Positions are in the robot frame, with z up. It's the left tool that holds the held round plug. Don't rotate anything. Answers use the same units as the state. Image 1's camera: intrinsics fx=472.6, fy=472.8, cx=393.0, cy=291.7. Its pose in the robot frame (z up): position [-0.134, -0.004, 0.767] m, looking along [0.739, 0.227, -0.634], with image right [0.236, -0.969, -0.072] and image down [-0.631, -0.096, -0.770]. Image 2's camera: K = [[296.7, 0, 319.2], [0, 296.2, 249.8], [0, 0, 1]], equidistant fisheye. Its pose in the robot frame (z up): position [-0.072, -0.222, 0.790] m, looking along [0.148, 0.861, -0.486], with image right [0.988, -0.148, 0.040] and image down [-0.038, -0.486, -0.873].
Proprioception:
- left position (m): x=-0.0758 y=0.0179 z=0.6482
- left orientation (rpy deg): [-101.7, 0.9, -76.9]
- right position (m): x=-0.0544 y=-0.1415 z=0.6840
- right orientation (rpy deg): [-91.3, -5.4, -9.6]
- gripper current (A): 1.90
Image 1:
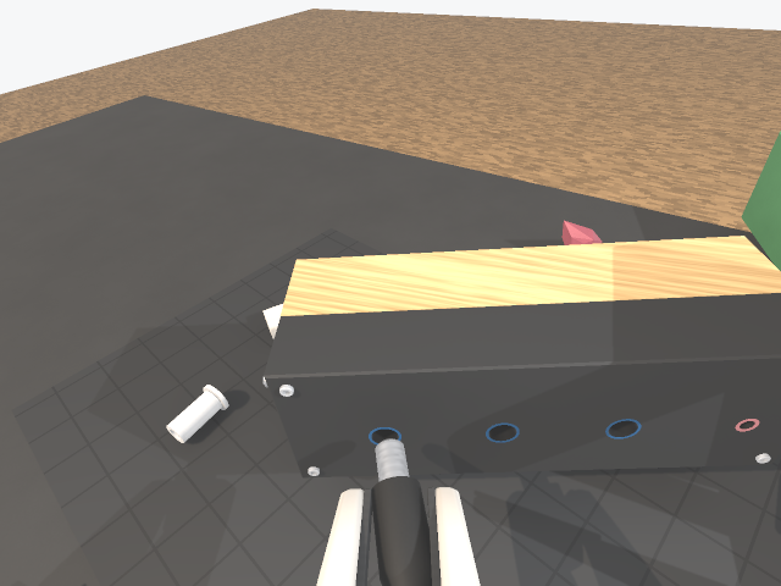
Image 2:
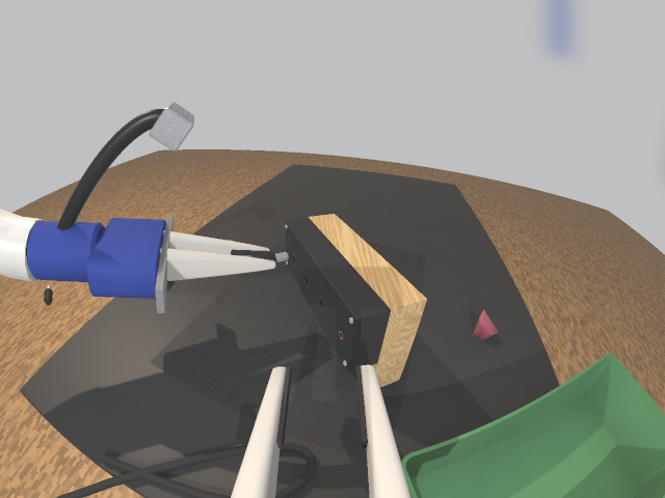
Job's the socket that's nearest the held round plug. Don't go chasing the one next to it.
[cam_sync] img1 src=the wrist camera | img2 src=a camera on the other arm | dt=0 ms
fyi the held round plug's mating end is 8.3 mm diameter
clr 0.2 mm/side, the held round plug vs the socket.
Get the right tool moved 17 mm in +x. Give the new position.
x=-0.0374 y=-0.1415 z=0.6840
